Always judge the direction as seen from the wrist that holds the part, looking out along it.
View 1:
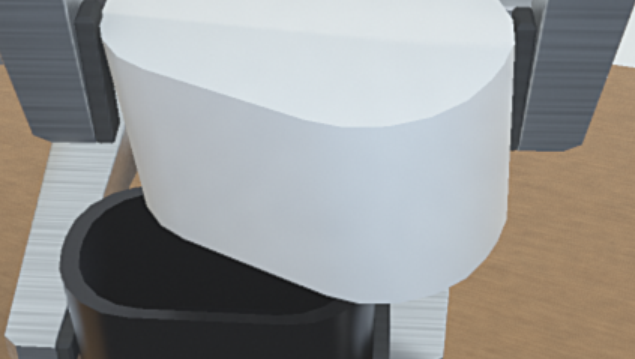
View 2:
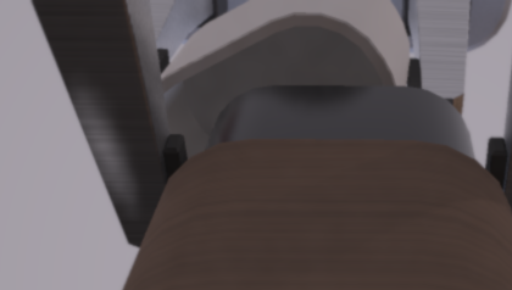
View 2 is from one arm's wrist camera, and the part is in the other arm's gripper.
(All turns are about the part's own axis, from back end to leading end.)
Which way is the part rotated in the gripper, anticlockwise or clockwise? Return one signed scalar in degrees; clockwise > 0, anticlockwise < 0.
30
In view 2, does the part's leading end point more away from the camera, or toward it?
toward
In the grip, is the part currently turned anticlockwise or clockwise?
clockwise
